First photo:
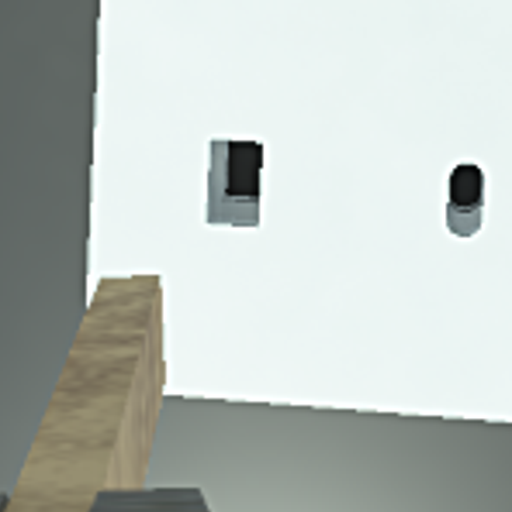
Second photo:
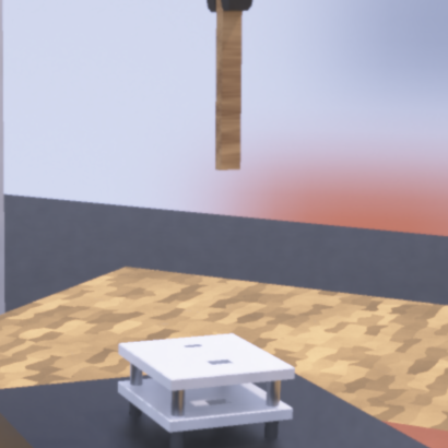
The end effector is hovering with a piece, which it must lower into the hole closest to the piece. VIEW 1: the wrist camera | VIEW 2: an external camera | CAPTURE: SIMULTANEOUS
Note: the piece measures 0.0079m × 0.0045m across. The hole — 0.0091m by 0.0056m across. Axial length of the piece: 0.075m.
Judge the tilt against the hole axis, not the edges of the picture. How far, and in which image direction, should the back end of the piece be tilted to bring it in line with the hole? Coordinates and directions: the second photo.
1.7° to the right
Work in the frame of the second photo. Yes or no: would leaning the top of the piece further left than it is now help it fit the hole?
no
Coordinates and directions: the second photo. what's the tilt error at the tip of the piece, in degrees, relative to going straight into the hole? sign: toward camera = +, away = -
+4.2°
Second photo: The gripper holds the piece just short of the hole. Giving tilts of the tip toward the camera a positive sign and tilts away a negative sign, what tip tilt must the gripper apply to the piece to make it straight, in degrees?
-4.2°
